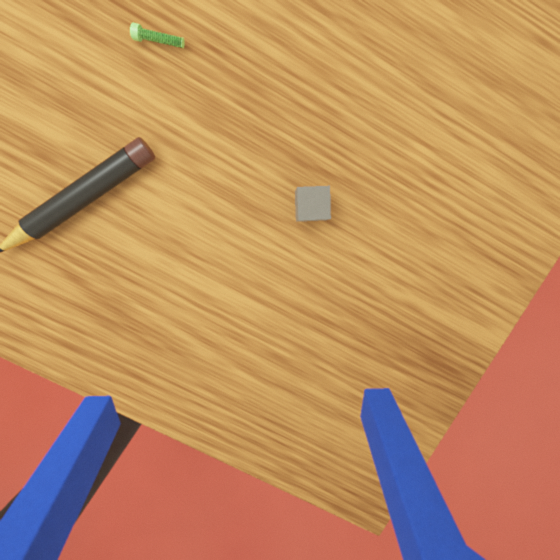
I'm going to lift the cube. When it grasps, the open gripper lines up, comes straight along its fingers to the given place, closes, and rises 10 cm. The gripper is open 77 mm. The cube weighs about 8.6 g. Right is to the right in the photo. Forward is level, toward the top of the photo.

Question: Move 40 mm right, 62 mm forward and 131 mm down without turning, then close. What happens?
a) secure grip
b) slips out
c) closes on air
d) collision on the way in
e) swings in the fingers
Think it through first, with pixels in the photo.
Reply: Open fingertips: [257, 222] and [369, 221]
Their height above the table: 11 mm
Way in: clear.
The fingers overlap it by 9 mm from their tips.
Width at the pads: 20 mm
Once gripped, the pads press on it head-on.
Weight: about 8.6 g
Center of mass: [312, 204]
The pads can hold that.
Answer: a
